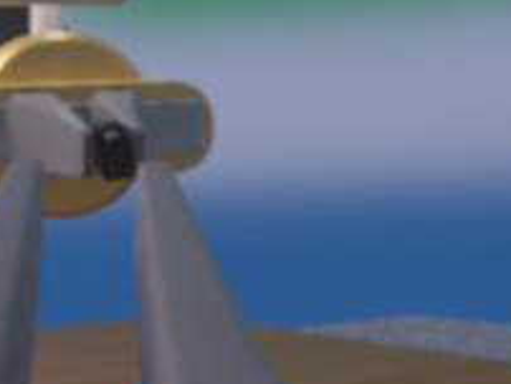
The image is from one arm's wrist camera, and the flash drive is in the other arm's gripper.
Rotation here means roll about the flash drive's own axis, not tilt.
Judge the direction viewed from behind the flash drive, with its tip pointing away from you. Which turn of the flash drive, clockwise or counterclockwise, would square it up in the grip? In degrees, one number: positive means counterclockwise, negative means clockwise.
12.1
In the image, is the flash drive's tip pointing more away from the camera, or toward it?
Toward
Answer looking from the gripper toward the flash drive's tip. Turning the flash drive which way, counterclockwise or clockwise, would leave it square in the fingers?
Counterclockwise
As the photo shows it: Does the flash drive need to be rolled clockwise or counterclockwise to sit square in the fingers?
Clockwise
